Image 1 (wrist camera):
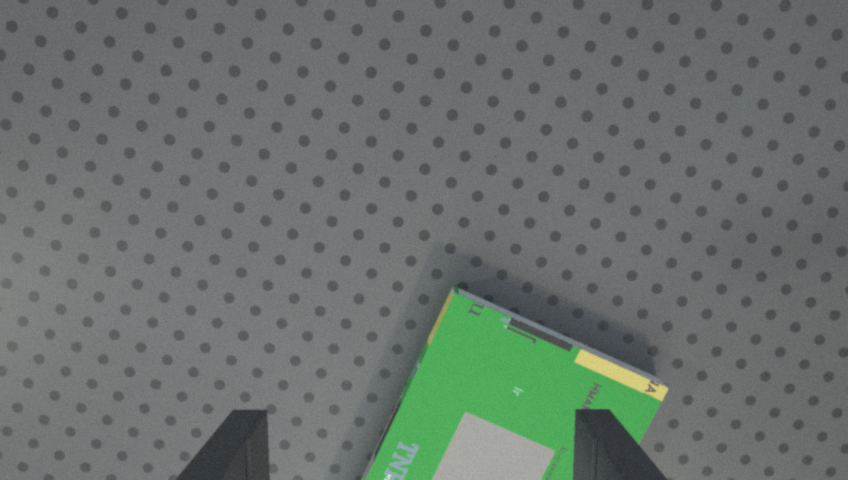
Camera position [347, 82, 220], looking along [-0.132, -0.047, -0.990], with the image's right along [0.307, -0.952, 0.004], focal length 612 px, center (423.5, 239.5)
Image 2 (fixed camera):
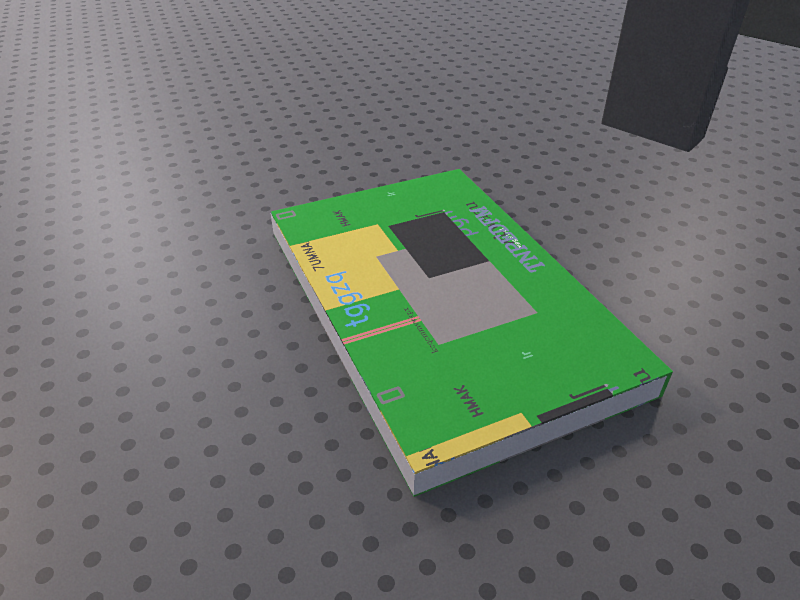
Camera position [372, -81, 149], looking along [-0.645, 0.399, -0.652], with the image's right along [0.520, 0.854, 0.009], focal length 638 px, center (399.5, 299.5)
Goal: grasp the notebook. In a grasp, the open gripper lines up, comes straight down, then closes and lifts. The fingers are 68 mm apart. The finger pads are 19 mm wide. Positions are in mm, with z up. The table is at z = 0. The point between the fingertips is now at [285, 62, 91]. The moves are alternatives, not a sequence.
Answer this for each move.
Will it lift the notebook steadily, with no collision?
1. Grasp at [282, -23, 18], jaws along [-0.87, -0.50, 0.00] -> No.
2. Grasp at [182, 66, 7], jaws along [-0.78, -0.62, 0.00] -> No.
